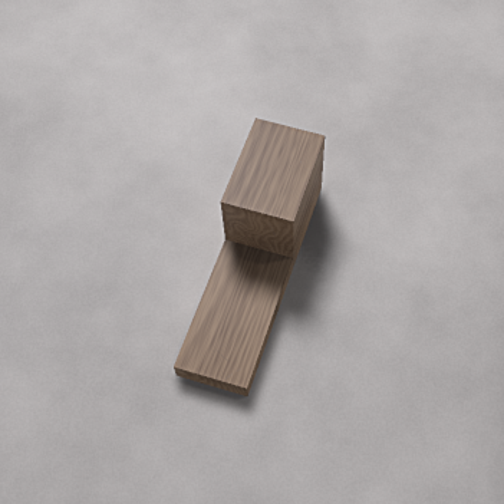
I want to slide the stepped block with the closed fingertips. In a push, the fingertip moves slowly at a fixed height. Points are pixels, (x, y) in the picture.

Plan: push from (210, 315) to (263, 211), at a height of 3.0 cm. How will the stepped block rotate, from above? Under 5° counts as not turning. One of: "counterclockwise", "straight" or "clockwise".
straight
